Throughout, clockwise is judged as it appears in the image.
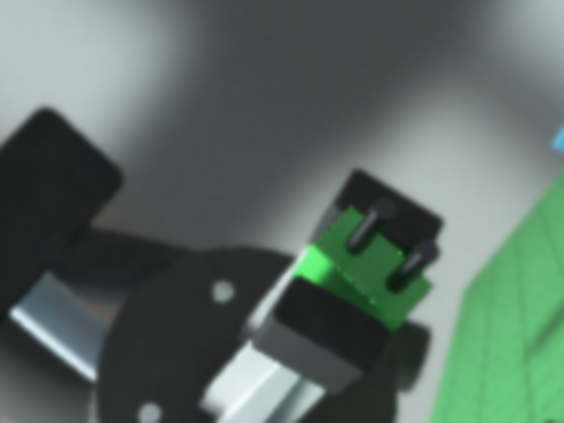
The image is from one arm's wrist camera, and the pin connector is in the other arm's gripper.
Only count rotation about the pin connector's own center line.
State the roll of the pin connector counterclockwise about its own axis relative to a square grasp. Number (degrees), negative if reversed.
-14.3
